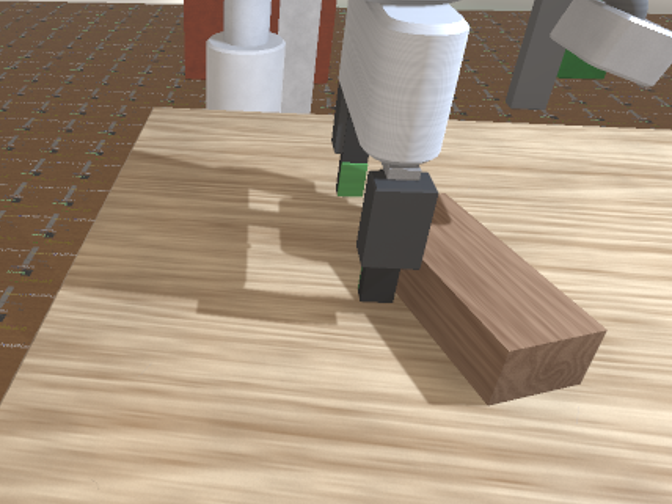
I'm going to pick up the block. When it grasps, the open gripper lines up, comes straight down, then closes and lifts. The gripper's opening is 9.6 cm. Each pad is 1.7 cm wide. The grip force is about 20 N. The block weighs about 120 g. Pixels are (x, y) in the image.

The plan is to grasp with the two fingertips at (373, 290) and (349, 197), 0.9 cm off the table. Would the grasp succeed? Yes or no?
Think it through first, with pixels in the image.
Way in: clear.
The fingers overlap it by 2.5 cm from their tips.
They meet a corner or a slope.
That's too steep for friction to hold.
Answer: No
